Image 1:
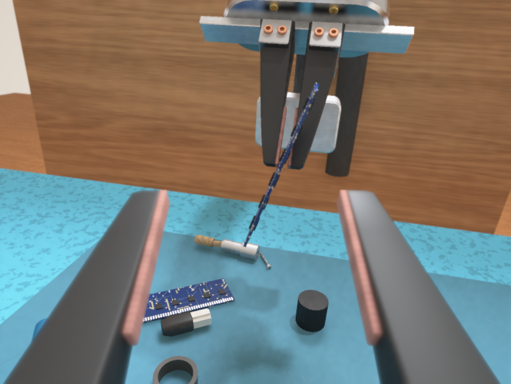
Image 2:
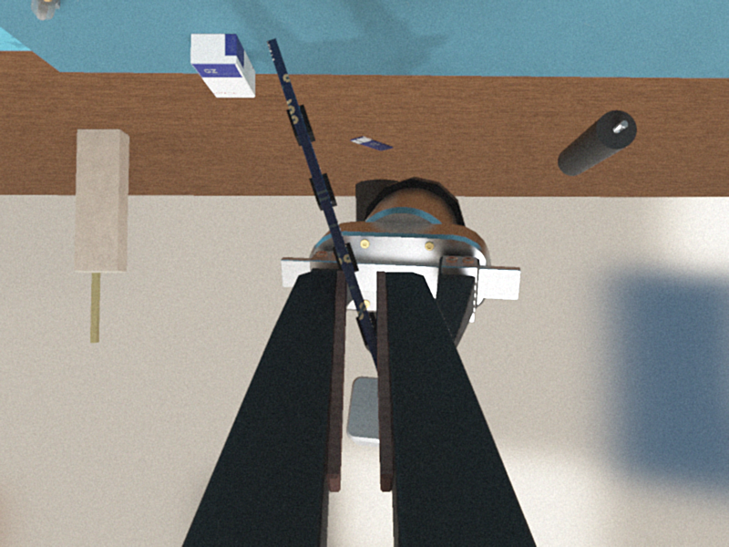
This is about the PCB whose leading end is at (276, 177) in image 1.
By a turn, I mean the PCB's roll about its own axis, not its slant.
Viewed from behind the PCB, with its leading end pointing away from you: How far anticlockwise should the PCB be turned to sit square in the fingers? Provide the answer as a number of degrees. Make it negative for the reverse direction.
-19

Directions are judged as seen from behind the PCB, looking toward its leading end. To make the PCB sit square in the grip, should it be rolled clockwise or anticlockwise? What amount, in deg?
clockwise, 19°
